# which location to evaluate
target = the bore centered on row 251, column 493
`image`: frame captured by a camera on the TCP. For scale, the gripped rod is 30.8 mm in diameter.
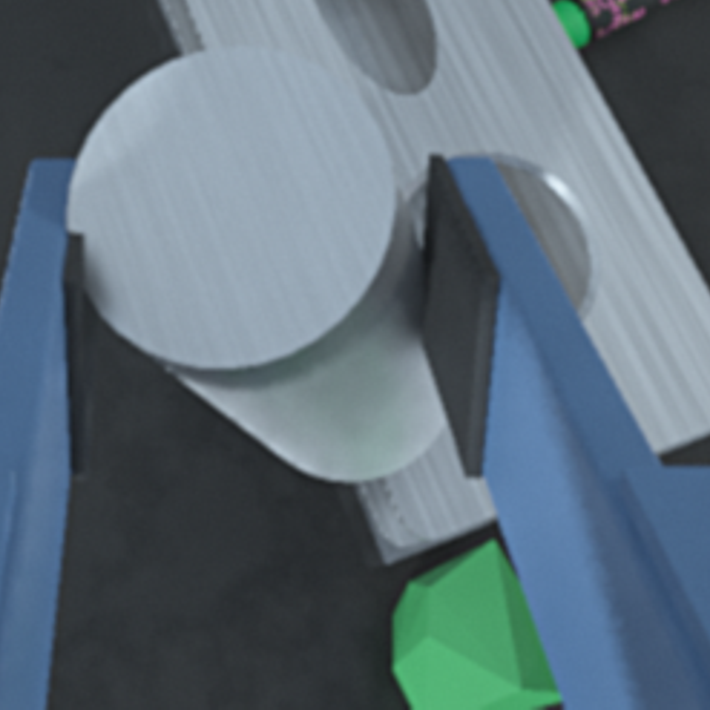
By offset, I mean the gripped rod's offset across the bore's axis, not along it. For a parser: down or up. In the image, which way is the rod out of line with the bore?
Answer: down
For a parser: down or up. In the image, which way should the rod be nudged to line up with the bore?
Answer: up
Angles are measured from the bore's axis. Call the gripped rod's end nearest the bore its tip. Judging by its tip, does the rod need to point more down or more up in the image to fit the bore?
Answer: up
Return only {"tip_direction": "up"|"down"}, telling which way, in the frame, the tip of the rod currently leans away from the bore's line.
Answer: {"tip_direction": "down"}
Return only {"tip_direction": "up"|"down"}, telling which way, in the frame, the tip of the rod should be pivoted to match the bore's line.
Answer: {"tip_direction": "up"}
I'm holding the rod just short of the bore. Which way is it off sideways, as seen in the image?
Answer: Left.
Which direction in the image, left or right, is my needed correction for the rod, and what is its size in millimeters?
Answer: Right, 26.2 mm
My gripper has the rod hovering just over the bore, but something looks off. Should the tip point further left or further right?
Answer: Further left.
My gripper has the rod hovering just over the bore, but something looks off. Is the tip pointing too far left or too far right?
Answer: Too far right.
